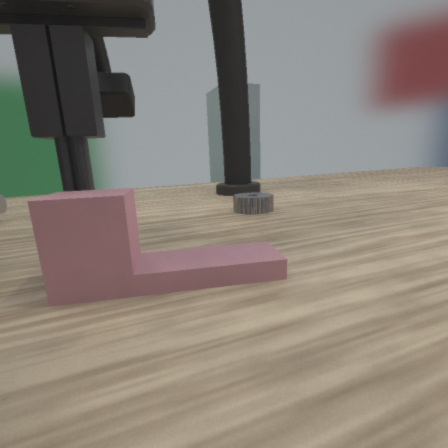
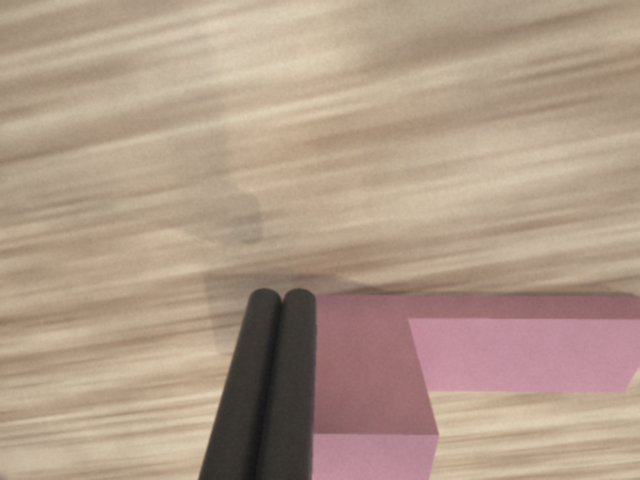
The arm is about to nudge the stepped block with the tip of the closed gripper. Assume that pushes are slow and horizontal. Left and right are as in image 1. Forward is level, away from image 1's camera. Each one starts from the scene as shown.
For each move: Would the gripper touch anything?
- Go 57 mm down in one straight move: Yes
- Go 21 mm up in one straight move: No
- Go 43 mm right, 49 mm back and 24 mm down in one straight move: Yes
